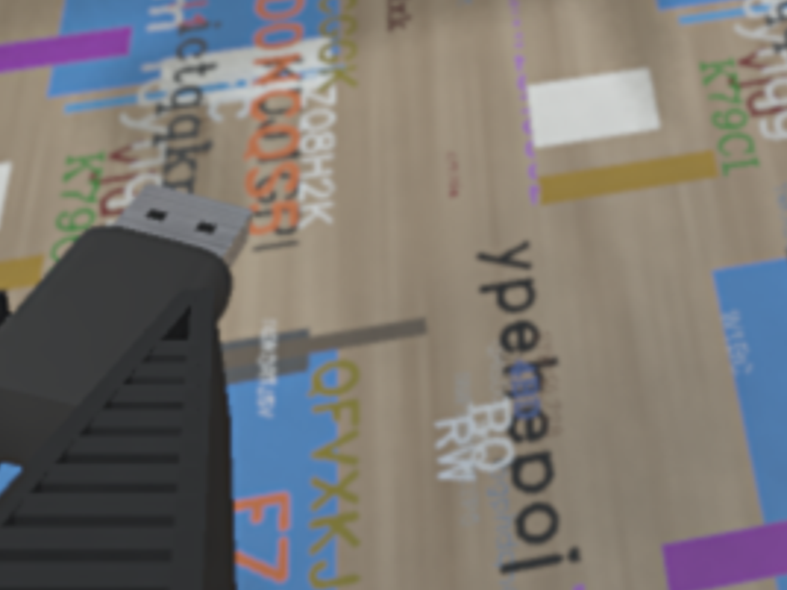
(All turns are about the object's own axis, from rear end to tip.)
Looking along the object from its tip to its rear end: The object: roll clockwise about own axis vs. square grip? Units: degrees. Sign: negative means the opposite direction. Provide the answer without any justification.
-17
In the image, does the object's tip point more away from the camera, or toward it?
Away
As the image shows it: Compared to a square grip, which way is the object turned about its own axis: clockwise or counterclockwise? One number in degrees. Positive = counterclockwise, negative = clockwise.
-17
